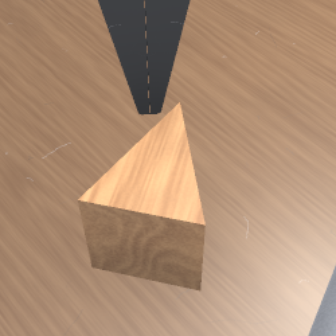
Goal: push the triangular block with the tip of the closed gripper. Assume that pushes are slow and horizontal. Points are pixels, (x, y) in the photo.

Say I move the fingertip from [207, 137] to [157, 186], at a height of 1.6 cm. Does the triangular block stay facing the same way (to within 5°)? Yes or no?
No
